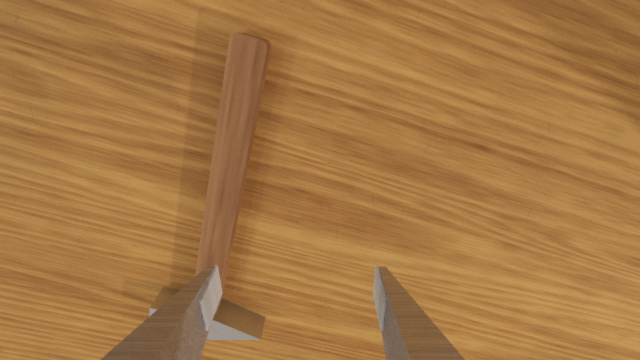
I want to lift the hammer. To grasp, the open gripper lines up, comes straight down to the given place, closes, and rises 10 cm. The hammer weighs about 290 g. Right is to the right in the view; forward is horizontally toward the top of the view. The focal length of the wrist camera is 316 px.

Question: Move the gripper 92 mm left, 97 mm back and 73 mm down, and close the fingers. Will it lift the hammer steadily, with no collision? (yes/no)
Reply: no

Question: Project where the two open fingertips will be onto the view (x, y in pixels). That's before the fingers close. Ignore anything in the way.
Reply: (144, 309) and (229, 309)

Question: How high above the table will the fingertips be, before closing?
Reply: 18 mm
